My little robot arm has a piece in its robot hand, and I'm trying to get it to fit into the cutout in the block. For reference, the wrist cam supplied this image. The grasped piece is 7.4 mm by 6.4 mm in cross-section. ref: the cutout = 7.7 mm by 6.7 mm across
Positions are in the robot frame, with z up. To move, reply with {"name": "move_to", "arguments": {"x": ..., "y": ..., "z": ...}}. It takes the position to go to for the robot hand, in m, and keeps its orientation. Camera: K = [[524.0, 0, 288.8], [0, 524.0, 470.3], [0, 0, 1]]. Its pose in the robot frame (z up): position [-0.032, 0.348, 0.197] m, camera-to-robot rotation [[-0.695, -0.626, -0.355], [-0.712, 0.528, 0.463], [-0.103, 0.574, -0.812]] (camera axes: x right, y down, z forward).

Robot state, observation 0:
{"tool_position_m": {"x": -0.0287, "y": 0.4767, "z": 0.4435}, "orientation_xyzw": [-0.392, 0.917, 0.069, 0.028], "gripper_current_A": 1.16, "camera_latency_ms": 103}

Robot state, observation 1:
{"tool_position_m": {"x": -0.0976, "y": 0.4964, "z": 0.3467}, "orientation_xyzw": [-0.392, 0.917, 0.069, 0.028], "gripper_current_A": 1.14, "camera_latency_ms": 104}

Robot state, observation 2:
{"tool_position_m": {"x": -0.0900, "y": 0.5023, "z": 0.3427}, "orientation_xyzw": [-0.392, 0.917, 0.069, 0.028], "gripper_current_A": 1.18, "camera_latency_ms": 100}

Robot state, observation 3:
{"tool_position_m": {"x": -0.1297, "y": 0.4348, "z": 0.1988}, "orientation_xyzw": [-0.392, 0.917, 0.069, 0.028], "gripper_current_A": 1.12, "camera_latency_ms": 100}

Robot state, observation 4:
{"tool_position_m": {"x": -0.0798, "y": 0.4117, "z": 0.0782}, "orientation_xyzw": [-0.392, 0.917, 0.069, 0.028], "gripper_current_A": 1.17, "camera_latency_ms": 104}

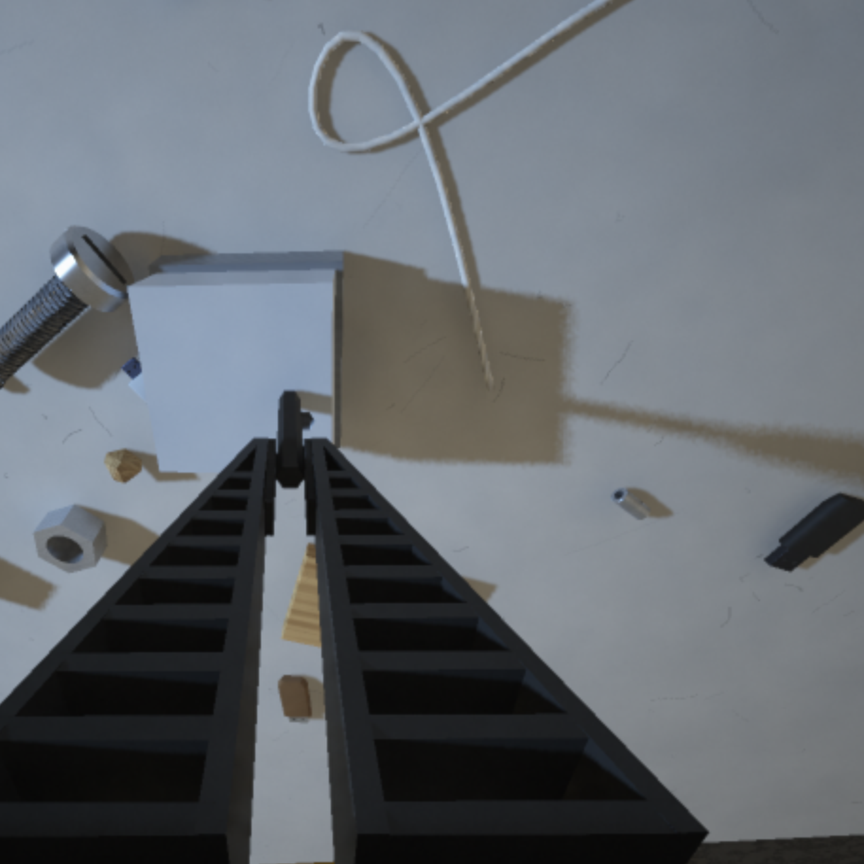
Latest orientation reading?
[-0.392, 0.917, 0.069, 0.028]

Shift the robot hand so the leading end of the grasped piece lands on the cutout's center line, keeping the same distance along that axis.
{"name": "move_to", "arguments": {"x": -0.0892, "y": 0.4138, "z": 0.0791}}
